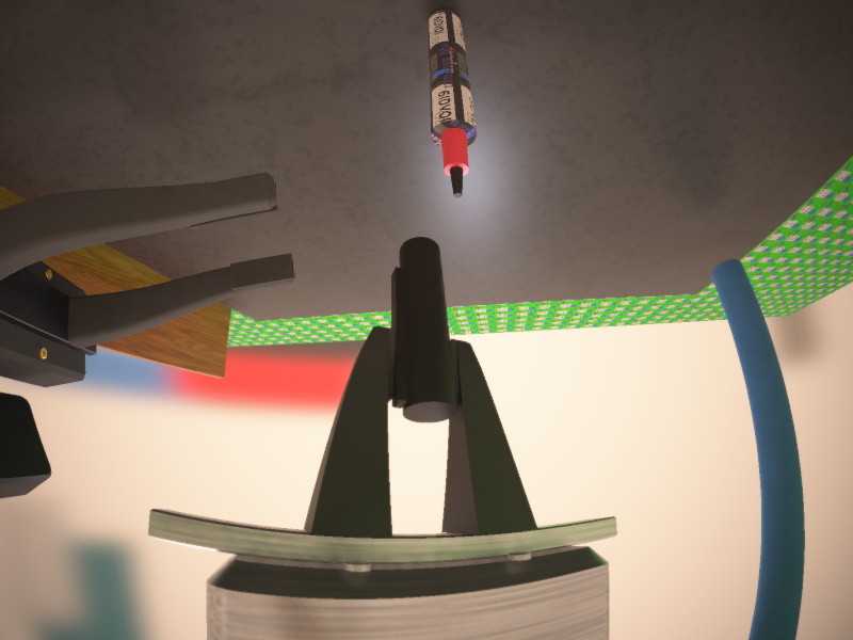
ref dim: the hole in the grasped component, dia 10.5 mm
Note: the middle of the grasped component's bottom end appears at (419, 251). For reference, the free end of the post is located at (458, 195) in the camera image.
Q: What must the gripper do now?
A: Swing the grasped component's back end 4 degrees left and 21 degrees farther from the camera, pivoting on its leading end. Shift the grasped component 13 mm right and 1 mm closer to the camera. Then push it straight on.
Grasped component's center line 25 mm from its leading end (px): (423, 314)
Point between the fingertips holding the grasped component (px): (420, 337)
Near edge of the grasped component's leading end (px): (418, 236)
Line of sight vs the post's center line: 56 degrees
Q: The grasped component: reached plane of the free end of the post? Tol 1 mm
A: No
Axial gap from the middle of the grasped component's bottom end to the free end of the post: 20 mm
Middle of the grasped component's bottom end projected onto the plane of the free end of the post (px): (419, 197)
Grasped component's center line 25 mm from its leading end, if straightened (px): (420, 328)
